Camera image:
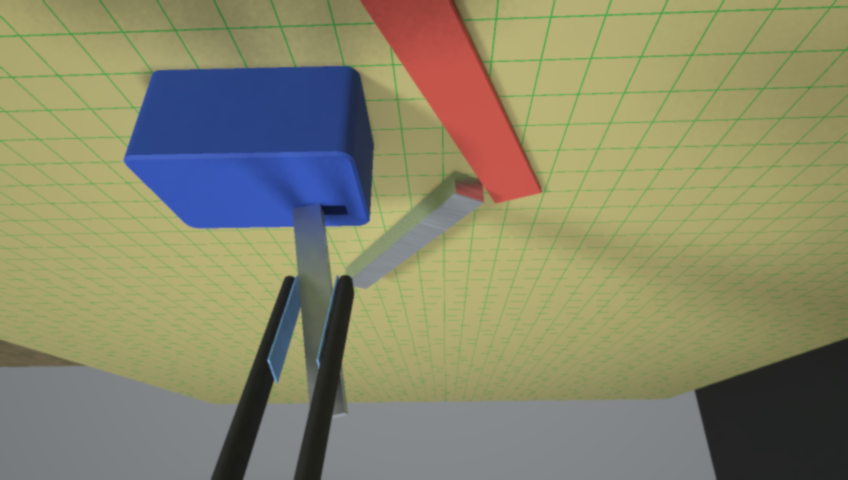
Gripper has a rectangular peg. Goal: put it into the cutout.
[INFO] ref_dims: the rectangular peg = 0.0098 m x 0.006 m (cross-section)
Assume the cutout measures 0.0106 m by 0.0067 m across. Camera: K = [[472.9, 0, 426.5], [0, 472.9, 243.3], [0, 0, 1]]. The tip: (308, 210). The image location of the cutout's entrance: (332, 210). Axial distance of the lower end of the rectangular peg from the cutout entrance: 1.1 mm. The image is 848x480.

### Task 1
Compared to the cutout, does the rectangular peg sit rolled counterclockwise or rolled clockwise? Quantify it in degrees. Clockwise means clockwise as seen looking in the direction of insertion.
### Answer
0 deg

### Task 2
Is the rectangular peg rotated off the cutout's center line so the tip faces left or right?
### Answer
left

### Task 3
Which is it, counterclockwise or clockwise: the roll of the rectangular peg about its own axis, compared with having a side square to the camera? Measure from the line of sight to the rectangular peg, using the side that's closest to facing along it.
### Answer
counterclockwise
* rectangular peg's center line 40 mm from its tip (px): (319, 316)
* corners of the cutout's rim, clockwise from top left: (315, 205), (345, 205), (348, 214), (320, 215)
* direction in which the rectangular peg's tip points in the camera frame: [-0.20, -0.88, 0.43]
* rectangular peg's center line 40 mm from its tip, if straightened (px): (295, 318)
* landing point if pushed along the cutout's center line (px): (308, 207)
